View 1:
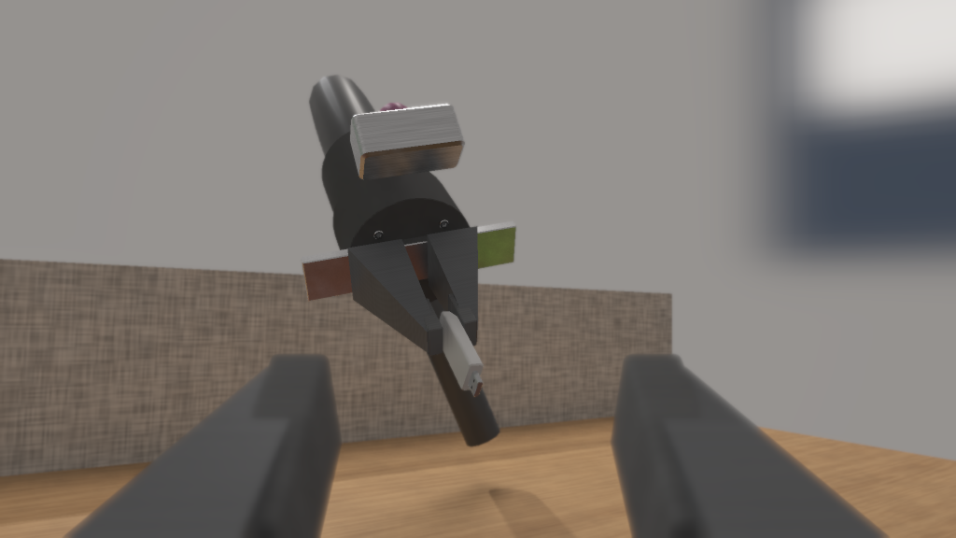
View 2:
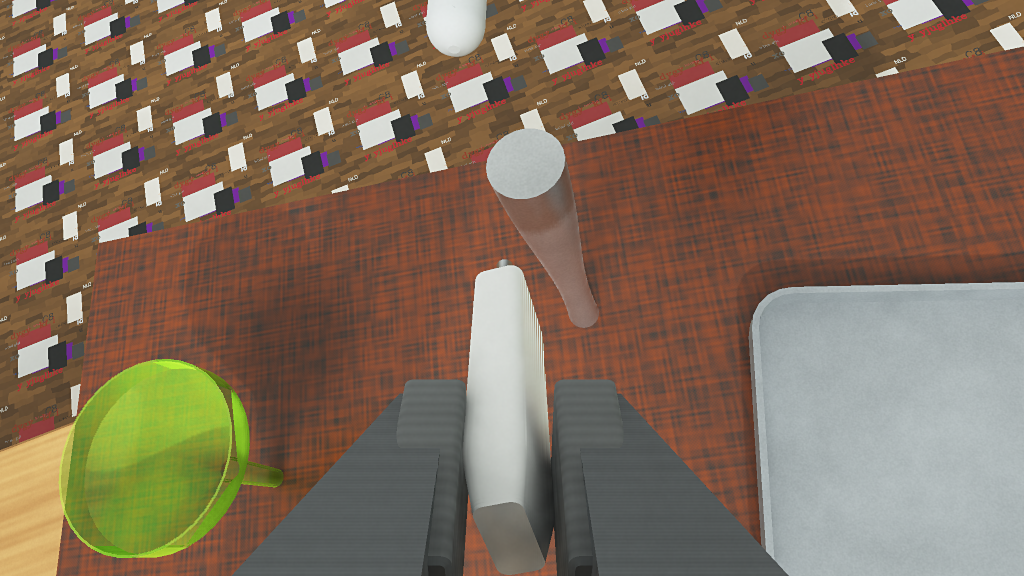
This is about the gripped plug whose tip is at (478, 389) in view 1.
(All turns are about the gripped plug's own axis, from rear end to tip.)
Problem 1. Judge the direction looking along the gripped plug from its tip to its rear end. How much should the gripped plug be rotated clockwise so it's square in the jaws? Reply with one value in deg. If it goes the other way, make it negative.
-16

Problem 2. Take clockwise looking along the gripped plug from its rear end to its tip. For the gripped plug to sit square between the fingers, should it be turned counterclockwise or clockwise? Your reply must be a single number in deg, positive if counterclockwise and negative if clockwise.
-16
